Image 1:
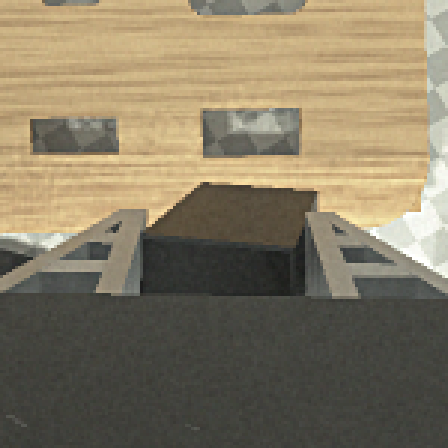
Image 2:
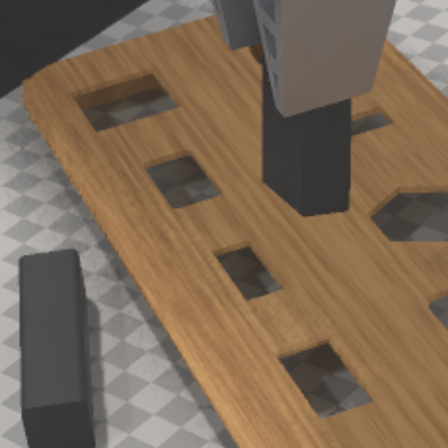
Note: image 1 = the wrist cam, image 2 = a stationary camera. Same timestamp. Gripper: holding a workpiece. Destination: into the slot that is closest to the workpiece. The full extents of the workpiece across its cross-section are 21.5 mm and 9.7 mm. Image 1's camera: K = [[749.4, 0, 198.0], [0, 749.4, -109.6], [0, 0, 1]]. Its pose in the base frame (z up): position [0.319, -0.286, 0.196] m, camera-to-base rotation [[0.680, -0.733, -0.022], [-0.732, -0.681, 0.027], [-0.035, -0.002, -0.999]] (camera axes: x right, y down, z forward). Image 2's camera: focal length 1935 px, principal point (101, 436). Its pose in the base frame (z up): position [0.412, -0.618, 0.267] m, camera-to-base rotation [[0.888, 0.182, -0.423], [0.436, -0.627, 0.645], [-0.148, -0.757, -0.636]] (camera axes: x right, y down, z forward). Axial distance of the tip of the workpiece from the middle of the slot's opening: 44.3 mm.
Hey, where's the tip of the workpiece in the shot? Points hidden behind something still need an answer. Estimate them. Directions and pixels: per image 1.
(259, 213)
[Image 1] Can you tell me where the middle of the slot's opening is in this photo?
(250, 133)
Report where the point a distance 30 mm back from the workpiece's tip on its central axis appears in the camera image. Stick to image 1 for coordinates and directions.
(226, 262)
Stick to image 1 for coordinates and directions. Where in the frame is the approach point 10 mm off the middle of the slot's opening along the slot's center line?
(252, 147)
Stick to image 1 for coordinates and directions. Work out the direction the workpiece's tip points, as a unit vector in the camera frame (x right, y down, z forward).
[0.24, 0.18, 0.96]
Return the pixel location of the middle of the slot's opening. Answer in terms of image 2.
(324, 375)
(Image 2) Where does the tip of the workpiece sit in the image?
(305, 198)
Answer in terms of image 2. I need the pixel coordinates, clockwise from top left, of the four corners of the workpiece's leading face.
(265, 184), (306, 179), (345, 211), (303, 217)
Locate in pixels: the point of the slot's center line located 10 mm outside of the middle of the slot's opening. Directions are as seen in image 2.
(320, 337)
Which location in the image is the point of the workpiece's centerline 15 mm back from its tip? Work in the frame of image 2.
(305, 122)
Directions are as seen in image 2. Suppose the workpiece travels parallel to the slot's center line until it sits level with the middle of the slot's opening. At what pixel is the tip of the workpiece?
(322, 376)
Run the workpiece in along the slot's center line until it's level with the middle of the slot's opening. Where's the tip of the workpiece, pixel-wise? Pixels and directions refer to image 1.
(250, 135)
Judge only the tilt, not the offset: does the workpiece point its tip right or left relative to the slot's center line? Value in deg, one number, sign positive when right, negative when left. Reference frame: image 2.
-6
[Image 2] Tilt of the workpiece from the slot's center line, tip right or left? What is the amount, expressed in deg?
left, 6°
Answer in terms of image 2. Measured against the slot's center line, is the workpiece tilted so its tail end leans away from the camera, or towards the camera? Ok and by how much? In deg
away, 14°
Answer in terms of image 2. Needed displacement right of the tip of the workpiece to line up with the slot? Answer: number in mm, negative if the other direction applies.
0.3
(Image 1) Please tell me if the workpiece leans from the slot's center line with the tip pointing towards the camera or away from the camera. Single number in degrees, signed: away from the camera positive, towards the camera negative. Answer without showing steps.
11
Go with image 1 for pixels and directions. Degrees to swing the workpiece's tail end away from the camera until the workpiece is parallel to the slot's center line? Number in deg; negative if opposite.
11
